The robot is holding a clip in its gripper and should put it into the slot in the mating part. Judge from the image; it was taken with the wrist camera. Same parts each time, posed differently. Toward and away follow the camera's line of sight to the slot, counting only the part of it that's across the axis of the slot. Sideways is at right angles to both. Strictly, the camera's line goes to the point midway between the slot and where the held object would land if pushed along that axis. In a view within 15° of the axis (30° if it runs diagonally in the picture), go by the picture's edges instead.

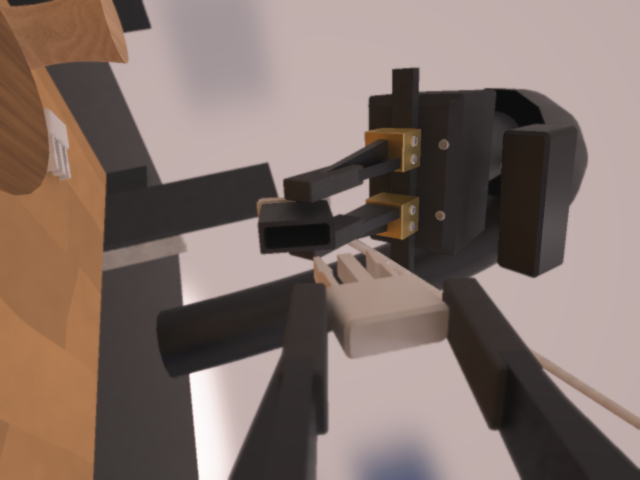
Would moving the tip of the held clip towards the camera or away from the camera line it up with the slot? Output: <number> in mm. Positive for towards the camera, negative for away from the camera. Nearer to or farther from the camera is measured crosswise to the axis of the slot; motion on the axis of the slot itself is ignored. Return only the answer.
7
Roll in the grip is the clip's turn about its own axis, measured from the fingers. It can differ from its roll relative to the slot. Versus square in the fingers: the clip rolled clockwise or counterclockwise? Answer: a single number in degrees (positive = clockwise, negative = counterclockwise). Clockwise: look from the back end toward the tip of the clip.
0.0
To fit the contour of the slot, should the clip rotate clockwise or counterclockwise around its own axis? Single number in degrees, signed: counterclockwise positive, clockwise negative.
0.0
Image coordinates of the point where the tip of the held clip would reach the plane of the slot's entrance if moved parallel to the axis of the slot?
(338, 248)

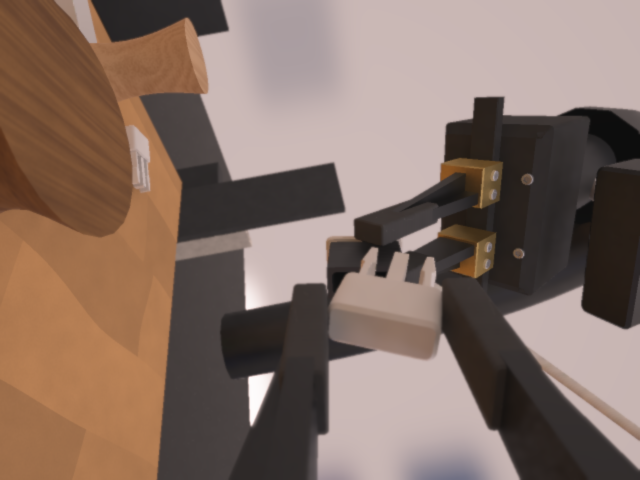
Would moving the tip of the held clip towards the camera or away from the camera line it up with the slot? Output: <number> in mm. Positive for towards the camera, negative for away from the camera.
-6
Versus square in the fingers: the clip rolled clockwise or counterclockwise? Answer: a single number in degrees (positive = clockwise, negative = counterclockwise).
7.0
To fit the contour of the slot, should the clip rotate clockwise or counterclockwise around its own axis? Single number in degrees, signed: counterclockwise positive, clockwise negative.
6.9
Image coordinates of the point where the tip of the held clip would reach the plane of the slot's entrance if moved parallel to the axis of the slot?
(399, 259)

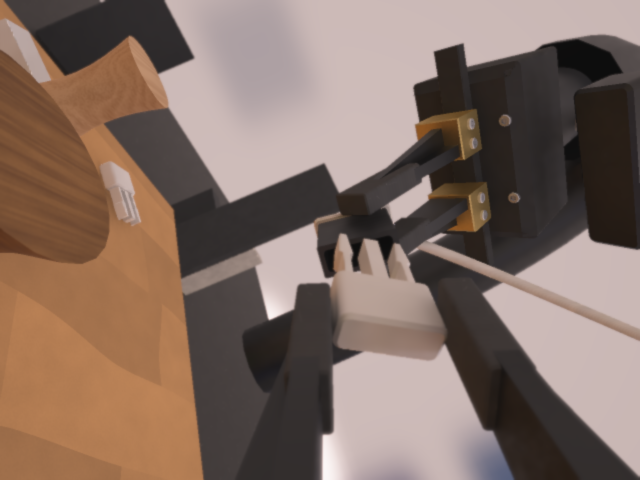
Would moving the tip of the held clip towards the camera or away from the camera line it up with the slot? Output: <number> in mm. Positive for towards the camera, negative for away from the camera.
-2
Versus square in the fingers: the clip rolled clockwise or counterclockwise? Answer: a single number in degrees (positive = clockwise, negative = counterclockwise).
15.1
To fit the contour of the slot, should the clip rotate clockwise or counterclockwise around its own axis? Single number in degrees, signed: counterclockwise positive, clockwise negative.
27.0
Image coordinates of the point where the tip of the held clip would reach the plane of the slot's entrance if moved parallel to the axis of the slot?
(366, 246)

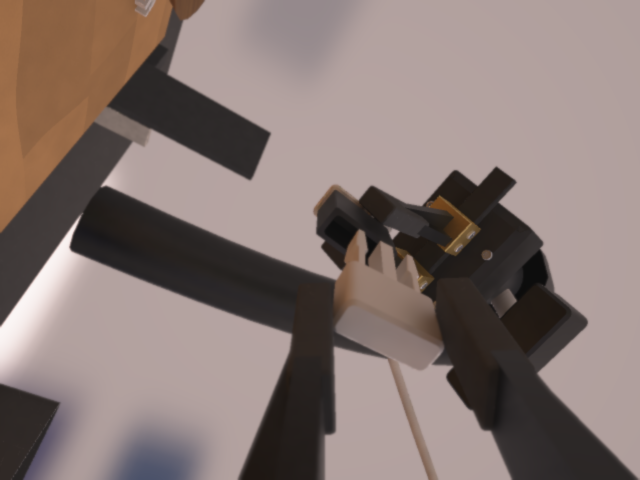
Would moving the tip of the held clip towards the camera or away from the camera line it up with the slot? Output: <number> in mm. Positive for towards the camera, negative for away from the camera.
3
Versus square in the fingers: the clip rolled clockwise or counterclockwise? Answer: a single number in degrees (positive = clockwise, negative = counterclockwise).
30.4
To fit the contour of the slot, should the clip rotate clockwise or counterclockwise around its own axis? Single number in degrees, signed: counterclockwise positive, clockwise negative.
-9.6
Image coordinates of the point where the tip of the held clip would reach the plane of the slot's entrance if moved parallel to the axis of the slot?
(378, 245)

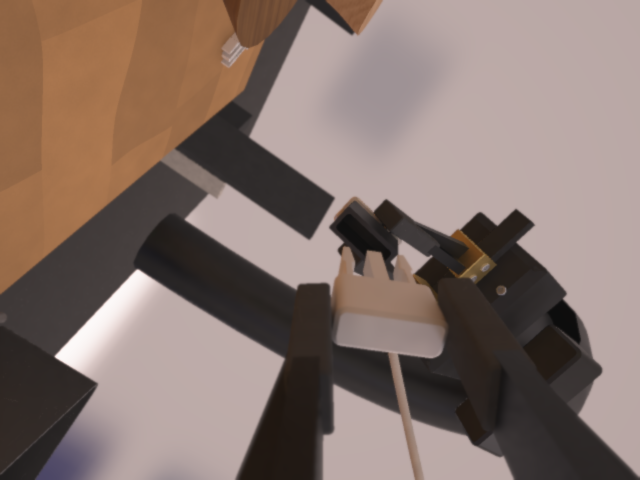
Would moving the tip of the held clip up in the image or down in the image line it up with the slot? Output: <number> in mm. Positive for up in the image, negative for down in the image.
2
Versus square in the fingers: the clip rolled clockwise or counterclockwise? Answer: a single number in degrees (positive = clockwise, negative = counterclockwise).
11.3
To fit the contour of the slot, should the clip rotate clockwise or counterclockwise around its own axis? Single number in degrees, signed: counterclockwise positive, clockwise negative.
-32.8
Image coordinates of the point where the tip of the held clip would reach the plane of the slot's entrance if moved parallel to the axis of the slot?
(375, 245)

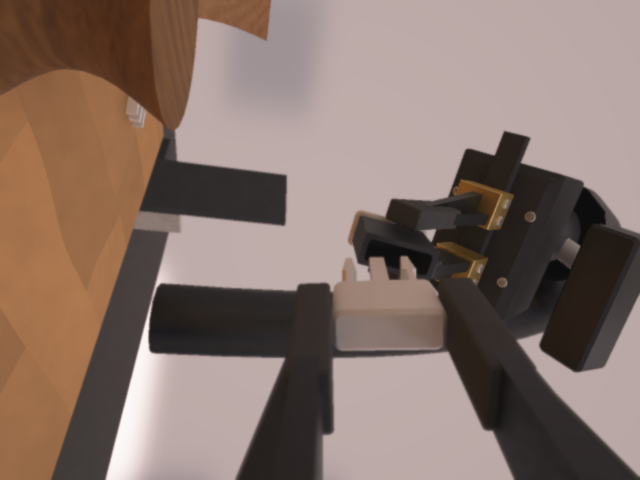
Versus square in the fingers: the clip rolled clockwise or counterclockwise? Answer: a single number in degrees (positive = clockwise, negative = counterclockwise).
0.0
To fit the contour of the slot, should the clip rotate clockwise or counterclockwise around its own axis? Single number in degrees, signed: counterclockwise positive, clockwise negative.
-18.1
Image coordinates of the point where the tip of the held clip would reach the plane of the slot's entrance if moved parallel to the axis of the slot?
(373, 259)
